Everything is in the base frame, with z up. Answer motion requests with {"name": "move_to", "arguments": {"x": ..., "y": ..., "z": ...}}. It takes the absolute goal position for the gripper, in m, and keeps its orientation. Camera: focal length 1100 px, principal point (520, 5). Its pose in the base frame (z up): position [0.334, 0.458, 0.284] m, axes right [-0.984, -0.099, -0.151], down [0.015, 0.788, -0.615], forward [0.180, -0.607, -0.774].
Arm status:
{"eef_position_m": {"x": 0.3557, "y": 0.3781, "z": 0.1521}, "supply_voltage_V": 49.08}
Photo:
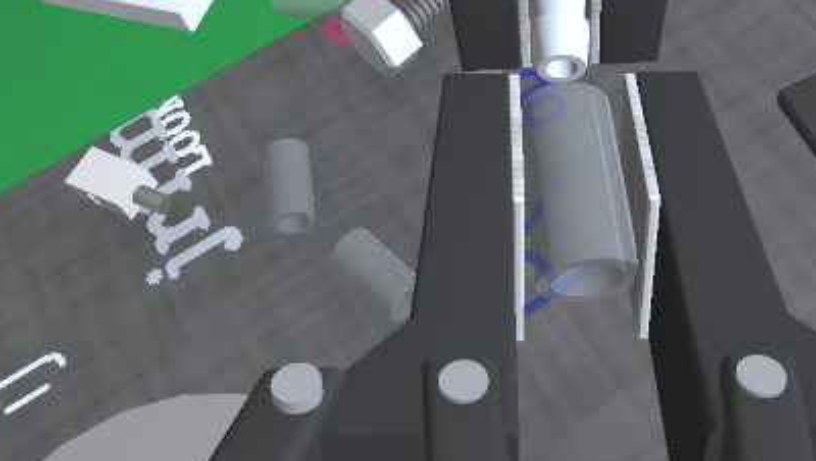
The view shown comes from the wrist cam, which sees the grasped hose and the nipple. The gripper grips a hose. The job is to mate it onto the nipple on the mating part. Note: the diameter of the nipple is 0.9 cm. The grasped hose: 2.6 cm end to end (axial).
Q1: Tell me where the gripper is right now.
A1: {"x": 0.3557, "y": 0.3781, "z": 0.1521}

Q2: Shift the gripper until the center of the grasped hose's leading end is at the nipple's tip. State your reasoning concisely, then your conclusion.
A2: Now at {"x": 0.3557, "y": 0.3781, "z": 0.1521}
Move by {"x": -0.0001, "y": -0.0046, "z": 0.0028}
x: 0.3557 - 0.0001 = 0.3556
y: 0.3781 - 0.0046 = 0.3735
z: 0.1521 + 0.0028 = 0.1549
So: {"name": "move_to", "arguments": {"x": 0.3556, "y": 0.3735, "z": 0.1549}}
